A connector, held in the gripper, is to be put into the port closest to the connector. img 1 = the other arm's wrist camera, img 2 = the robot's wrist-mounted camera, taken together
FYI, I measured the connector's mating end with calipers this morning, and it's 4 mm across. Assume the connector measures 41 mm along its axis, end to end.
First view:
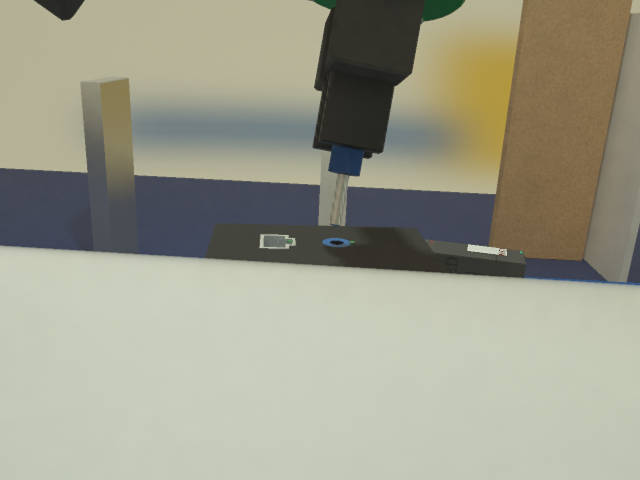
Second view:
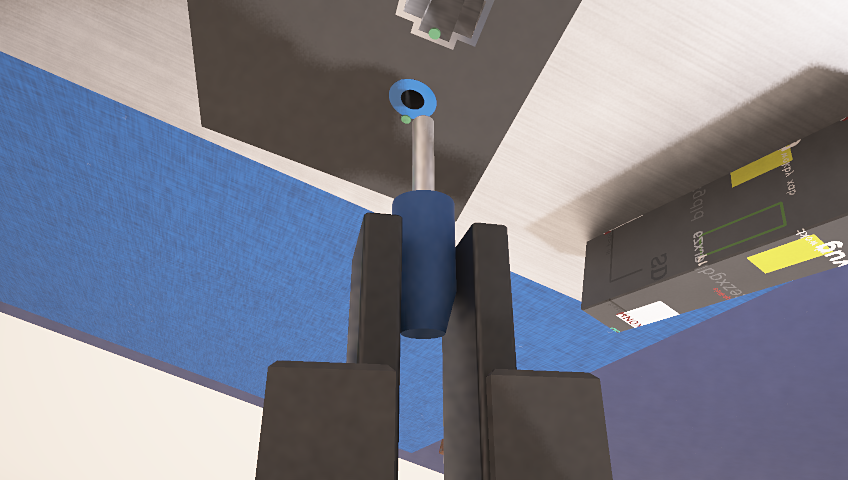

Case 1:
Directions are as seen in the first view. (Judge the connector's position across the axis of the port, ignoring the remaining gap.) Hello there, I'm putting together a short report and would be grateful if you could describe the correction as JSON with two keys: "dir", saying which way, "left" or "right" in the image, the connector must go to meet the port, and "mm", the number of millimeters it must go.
{"dir": "right", "mm": 1}
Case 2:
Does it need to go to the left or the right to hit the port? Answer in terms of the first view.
right
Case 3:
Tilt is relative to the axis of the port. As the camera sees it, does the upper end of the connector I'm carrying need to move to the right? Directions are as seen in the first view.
No
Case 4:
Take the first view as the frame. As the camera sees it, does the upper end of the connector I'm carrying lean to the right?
Yes
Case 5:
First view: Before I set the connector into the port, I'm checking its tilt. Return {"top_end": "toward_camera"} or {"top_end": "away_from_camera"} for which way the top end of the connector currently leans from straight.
{"top_end": "away_from_camera"}
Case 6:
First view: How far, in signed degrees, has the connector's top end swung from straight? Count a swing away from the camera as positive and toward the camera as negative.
+18°
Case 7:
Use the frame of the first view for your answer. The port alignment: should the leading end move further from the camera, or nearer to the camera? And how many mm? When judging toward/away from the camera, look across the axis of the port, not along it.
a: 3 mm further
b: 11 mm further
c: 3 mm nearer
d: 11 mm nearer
c
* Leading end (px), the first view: (334, 226)
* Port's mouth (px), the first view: (336, 242)
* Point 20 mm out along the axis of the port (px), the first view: (339, 184)
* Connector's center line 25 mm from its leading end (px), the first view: (347, 152)
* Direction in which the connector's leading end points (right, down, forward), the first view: [-0.17, 0.98, 0.03]
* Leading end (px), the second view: (423, 119)
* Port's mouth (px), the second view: (412, 99)
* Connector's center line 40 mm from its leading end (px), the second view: (423, 328)
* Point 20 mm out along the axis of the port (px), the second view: (383, 173)
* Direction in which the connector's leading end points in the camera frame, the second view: [0.00, -0.92, 0.40]
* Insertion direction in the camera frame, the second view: [0.24, -0.78, 0.57]
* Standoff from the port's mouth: 5 mm
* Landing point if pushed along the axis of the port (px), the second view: (429, 103)
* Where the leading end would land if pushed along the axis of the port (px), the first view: (333, 239)
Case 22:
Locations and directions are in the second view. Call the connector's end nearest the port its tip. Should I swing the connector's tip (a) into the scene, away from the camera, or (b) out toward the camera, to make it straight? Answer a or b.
a
